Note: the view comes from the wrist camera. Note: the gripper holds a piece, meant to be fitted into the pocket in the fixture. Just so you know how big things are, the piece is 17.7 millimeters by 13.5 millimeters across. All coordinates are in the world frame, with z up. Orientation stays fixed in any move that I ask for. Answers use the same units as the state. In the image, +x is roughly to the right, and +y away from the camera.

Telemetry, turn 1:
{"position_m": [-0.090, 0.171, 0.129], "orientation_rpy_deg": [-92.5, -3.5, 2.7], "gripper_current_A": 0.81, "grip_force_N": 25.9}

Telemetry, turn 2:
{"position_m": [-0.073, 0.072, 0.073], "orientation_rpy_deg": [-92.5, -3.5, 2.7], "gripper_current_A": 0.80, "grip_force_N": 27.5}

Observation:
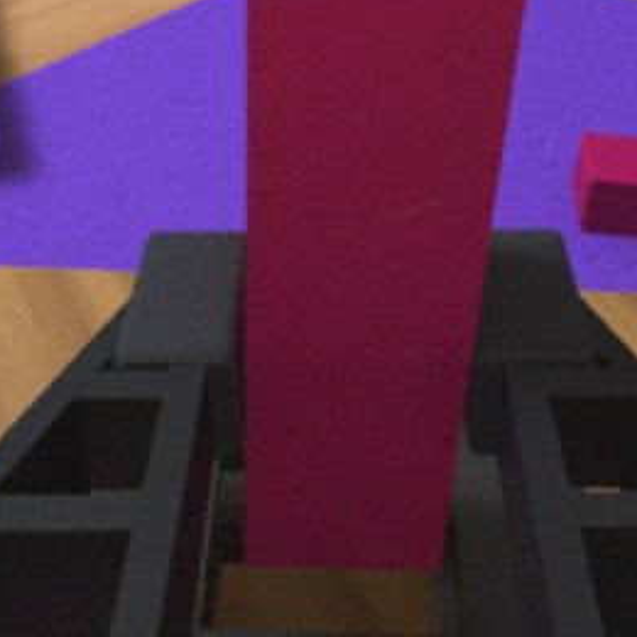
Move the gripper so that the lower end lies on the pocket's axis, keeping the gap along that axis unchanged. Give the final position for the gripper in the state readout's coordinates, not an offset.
[-0.074, 0.073, 0.073]

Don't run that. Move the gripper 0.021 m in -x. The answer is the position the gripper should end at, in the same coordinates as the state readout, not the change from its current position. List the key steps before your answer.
Now at [-0.073, 0.072, 0.073]
Move by [-0.021, 0.000, 0.000]
x: -0.073 - 0.021 = -0.094
y: 0.072 + 0.000 = 0.072
z: 0.073 + 0.000 = 0.073
So: [-0.094, 0.072, 0.073]

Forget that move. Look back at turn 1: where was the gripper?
[-0.090, 0.171, 0.129]

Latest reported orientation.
[-92.5, -3.5, 2.7]
